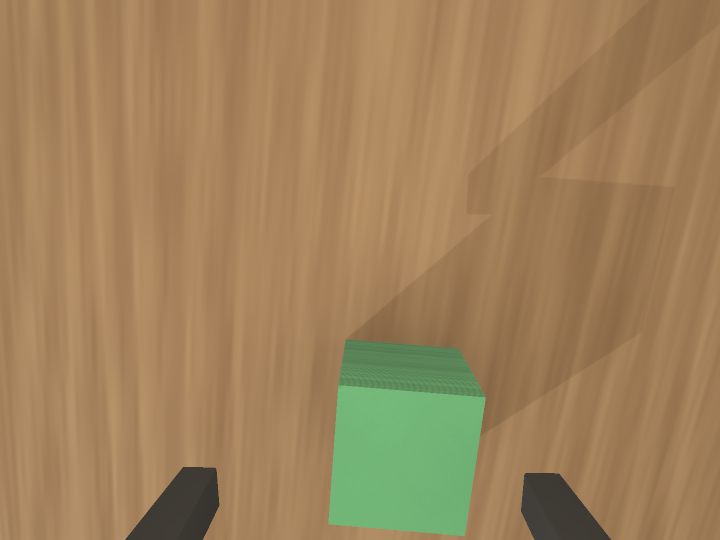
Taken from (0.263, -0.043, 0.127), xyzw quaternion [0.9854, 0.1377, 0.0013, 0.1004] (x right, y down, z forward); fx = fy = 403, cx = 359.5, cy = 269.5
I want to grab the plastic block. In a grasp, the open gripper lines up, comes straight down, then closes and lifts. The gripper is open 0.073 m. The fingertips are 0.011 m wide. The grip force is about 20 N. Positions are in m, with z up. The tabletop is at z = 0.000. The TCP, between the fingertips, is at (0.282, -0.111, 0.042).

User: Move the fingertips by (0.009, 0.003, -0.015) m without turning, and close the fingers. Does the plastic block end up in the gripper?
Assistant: Yes.

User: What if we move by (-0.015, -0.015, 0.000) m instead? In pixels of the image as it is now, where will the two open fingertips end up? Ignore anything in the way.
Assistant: (147, 521) and (443, 527)

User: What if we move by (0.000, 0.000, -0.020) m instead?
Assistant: (243, 437) and (496, 440)

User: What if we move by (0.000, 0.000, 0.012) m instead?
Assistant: (196, 529) and (544, 537)
